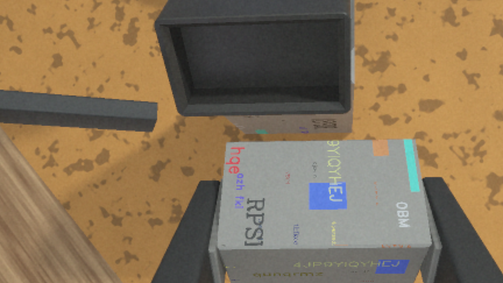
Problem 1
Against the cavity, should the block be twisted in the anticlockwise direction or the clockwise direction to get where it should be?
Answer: anticlockwise

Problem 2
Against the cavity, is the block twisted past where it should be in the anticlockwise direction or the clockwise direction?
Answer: clockwise

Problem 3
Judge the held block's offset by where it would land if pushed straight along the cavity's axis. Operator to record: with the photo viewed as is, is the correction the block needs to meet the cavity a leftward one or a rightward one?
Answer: Leftward

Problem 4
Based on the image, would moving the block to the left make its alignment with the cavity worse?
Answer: No

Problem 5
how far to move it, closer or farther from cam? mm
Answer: closer, 12 mm

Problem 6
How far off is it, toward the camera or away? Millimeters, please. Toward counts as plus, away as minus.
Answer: -12 mm

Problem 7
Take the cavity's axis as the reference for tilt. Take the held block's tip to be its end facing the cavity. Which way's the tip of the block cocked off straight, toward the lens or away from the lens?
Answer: Toward

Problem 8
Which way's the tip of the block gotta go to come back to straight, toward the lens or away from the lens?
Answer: Away

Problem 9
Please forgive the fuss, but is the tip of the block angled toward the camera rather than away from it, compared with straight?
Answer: Yes

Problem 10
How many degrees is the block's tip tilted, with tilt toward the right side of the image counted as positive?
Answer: -6°
